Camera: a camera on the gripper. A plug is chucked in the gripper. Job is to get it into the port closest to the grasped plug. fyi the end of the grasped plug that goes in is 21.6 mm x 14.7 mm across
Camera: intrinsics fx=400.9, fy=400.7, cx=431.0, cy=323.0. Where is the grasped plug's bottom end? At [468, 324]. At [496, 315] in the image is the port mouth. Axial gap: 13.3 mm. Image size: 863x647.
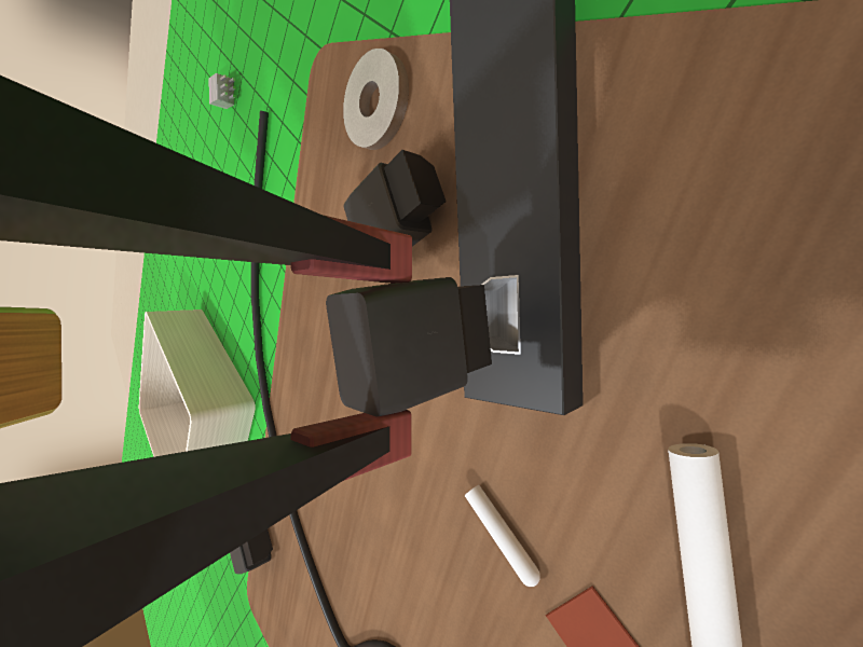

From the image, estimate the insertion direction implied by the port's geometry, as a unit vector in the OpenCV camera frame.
[0.69, -0.07, 0.72]
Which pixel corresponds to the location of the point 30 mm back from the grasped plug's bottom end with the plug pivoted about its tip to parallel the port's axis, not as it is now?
[386, 333]
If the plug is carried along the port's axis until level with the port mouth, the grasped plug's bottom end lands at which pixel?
[496, 321]
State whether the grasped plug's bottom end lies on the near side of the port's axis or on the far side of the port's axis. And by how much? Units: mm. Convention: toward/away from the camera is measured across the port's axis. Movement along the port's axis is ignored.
far side, 0.3 mm
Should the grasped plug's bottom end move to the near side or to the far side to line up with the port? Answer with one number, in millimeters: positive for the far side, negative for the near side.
-0.3
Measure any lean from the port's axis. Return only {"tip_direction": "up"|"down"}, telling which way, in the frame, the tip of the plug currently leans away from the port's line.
{"tip_direction": "up"}
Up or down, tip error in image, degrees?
Up 5°
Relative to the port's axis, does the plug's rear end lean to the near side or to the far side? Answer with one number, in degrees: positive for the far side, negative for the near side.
6
